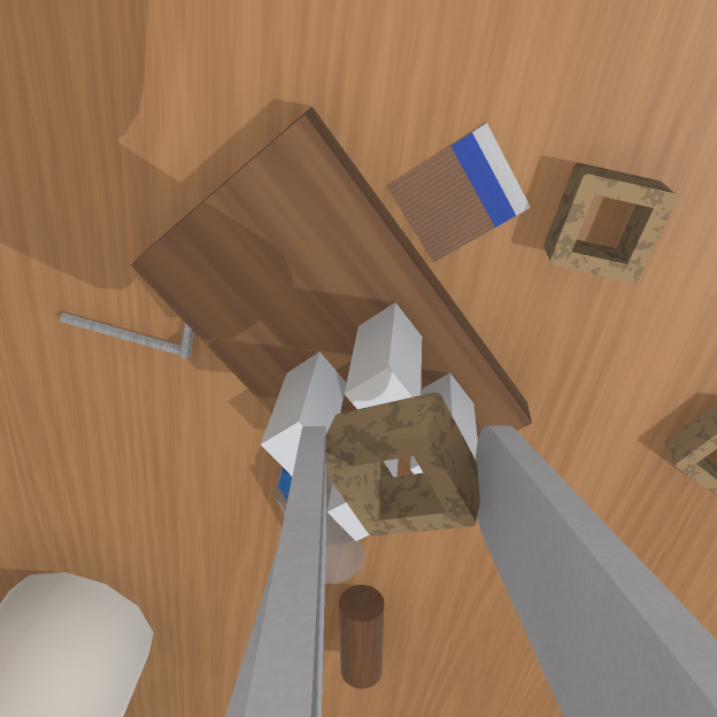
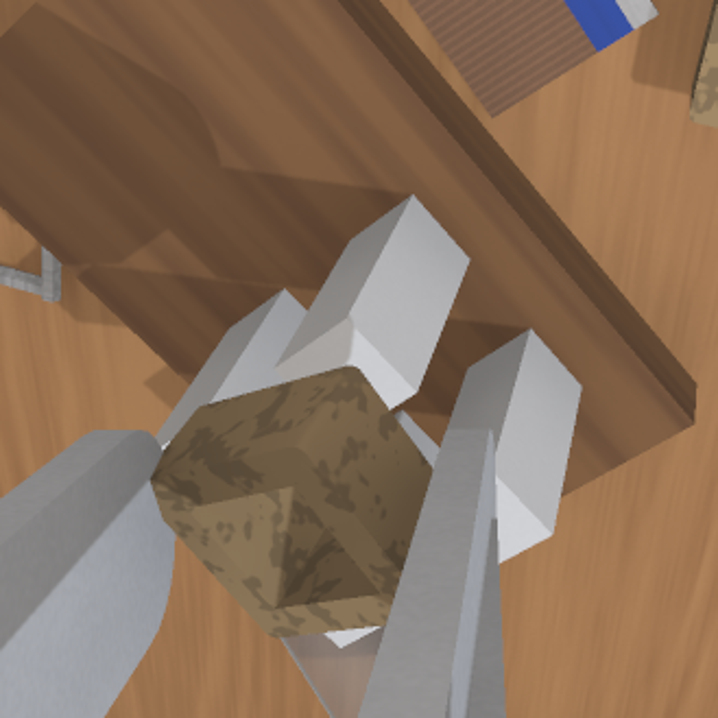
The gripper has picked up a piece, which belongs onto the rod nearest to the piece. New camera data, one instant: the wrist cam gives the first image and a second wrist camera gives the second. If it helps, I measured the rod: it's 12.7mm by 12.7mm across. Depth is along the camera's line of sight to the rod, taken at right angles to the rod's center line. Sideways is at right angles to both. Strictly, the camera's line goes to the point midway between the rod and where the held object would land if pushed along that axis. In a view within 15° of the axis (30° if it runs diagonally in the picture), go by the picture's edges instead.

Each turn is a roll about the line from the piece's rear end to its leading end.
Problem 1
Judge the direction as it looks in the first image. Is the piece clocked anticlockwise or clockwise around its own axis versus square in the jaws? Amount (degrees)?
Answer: anticlockwise, 30.2°
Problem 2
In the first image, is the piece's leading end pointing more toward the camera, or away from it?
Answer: away
